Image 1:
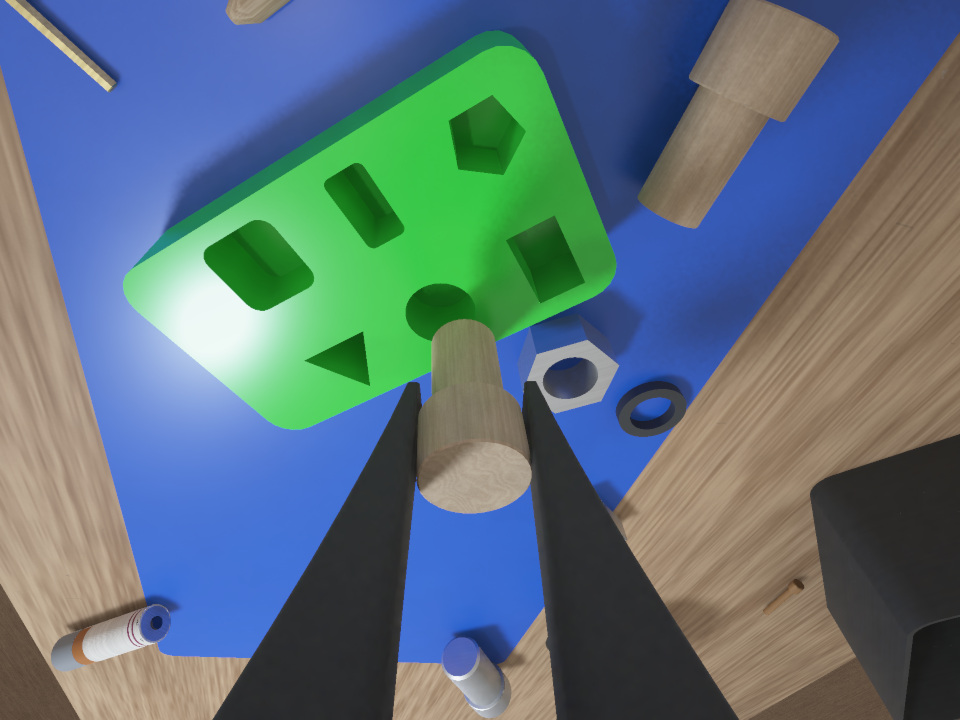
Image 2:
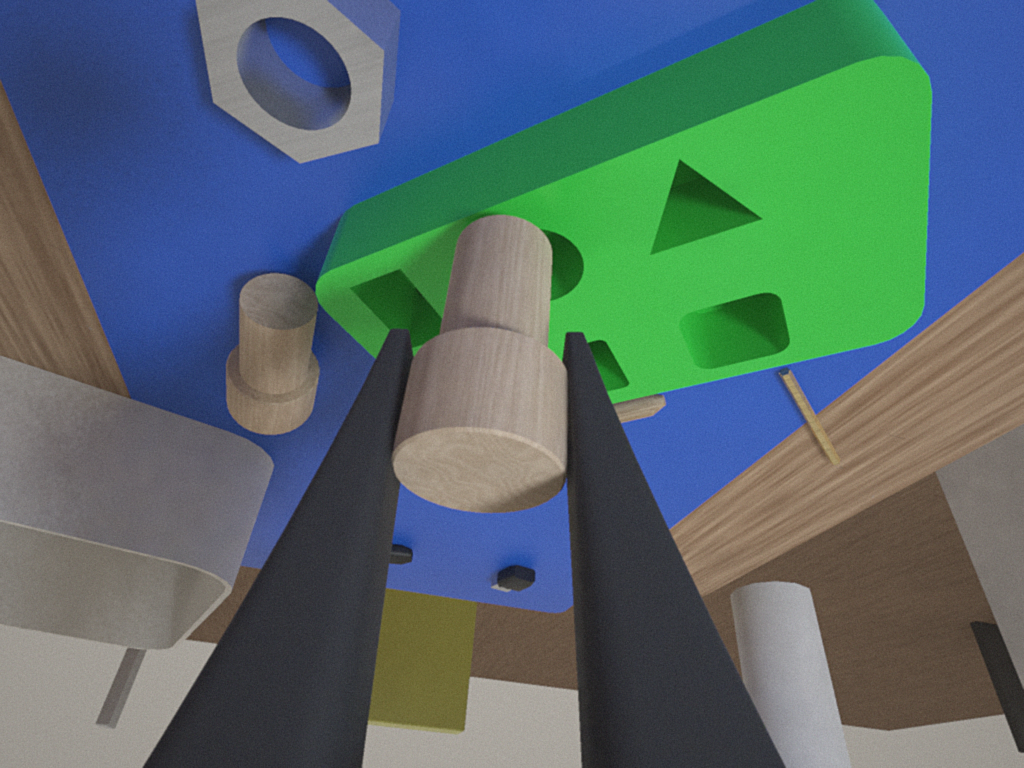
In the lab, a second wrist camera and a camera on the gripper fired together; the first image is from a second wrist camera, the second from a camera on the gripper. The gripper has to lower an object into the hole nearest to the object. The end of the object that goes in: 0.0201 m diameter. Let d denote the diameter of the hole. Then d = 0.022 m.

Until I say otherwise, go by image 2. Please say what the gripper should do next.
Shift the object 7 mm right and 8 mm away from the camera. Then guide it straight in.
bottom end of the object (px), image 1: [463, 345]
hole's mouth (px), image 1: [440, 313]
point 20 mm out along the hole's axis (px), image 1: [441, 354]
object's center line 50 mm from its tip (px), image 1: [474, 473]
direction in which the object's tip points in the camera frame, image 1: [-0.08, -0.63, 0.77]
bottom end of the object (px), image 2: [503, 254]
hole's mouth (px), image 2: [535, 268]
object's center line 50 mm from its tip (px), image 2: [479, 465]
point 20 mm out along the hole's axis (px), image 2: [531, 334]
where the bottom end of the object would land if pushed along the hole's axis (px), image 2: [505, 236]
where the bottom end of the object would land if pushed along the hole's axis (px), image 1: [462, 334]
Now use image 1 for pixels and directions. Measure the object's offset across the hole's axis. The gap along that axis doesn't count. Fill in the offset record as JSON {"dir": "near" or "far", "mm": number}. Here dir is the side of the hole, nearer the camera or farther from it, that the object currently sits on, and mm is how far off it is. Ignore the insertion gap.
{"dir": "far", "mm": 8}
